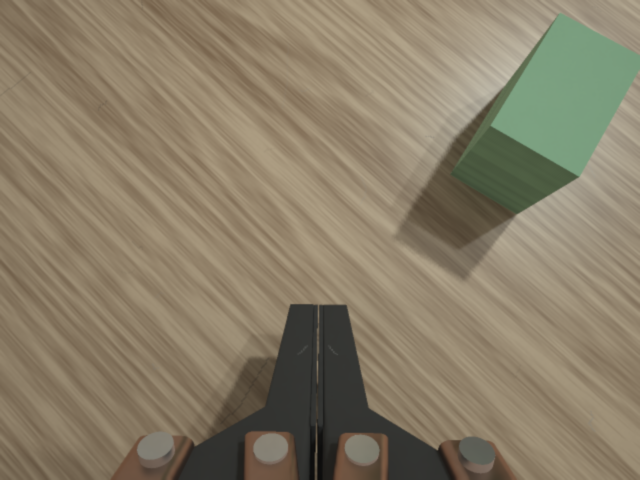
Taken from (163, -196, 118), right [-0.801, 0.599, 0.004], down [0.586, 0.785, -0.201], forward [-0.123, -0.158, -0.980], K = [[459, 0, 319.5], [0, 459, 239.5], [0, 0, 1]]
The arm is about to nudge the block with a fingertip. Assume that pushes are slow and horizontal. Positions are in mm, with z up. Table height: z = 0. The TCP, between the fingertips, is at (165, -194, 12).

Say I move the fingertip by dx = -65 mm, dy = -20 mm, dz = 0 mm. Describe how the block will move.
It slides, and turns clockwise by about 35° (seen from above).
